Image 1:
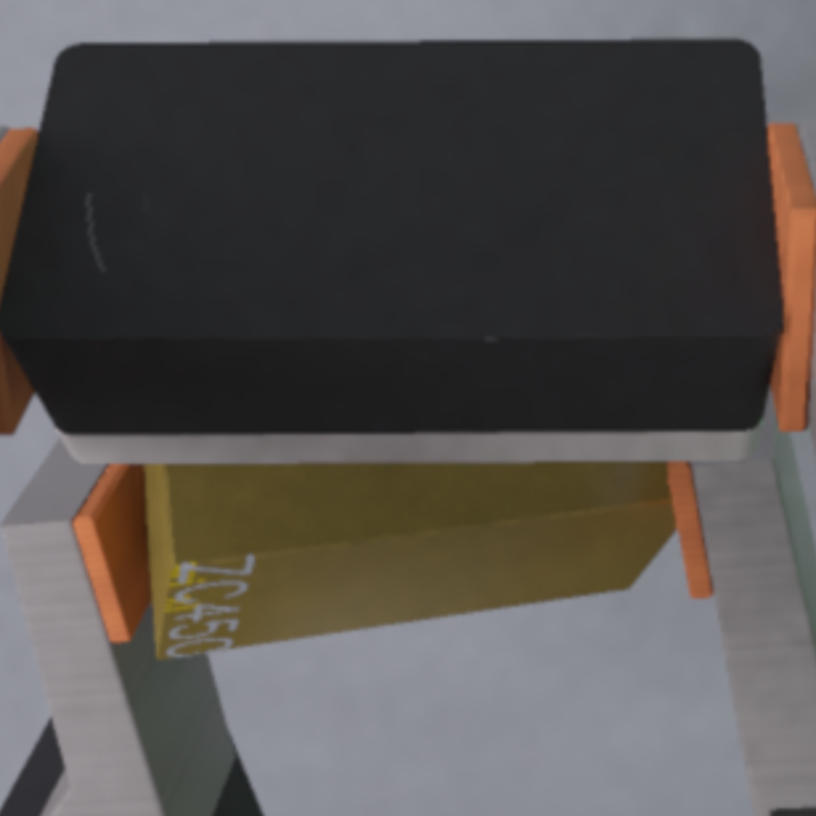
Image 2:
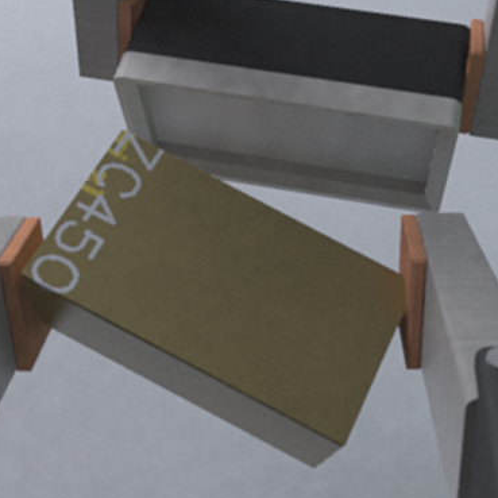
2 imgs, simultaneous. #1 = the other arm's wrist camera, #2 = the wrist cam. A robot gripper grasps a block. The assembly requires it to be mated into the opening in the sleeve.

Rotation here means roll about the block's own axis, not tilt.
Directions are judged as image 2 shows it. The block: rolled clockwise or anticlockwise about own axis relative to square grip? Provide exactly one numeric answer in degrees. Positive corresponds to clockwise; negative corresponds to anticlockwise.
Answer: 12
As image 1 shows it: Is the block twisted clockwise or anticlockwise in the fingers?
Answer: anticlockwise
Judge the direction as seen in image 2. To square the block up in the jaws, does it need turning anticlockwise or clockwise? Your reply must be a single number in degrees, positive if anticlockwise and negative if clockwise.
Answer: 12
